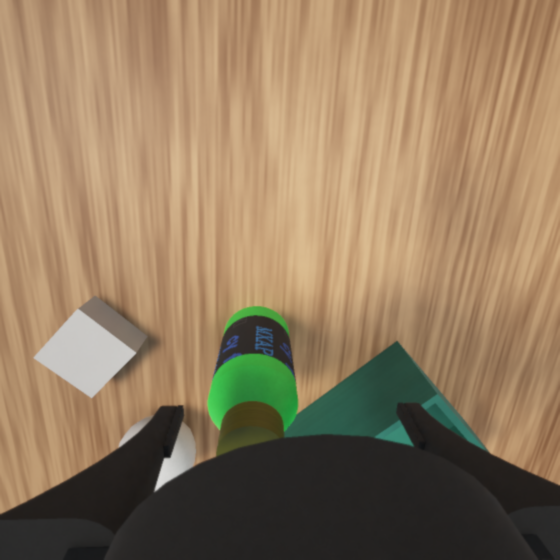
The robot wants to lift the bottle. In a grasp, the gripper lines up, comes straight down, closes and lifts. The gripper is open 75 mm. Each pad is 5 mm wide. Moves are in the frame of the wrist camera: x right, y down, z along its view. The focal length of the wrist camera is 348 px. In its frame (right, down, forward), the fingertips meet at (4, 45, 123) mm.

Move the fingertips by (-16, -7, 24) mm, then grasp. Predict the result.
The fingers miss it, and close on air.
